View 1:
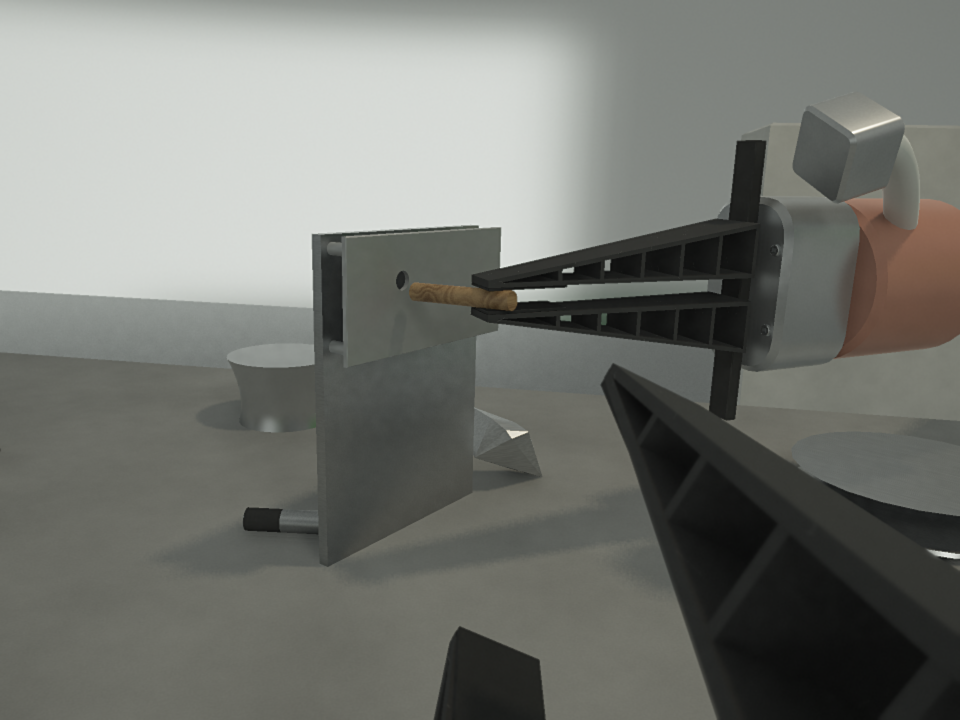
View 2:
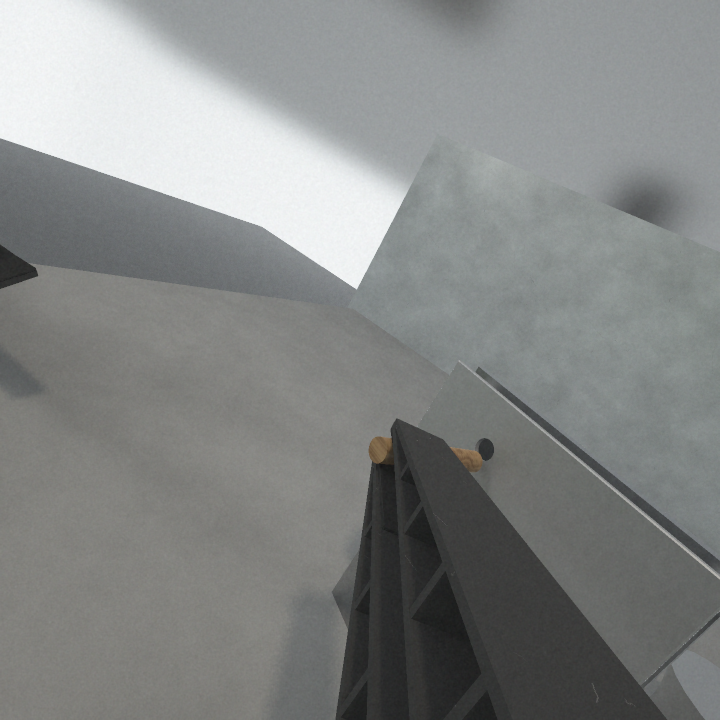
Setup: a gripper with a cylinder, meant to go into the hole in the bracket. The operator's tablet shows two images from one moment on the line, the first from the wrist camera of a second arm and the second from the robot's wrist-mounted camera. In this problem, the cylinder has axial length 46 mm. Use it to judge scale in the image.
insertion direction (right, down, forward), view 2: [0.77, 0.21, 0.60]
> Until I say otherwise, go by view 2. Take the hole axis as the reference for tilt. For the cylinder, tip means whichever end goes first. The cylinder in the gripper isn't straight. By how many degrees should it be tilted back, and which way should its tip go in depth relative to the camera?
3°, tip toward the camera
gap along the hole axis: 4.8 mm
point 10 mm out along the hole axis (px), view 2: (466, 446)
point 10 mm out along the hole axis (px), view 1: (421, 283)
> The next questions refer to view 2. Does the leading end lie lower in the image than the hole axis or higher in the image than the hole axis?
lower
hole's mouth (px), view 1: (402, 280)
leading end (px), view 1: (414, 291)
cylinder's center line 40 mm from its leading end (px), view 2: (392, 451)
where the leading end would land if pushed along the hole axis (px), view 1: (405, 290)
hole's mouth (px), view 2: (484, 449)
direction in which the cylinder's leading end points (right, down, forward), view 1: [-0.83, -0.13, 0.54]
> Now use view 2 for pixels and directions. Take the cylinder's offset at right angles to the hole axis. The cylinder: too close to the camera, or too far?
Too far
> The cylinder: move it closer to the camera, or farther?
Closer
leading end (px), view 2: (473, 461)
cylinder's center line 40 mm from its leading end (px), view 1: (498, 299)
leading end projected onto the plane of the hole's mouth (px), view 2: (481, 462)
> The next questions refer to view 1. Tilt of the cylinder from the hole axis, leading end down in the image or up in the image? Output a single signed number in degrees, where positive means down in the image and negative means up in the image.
+2
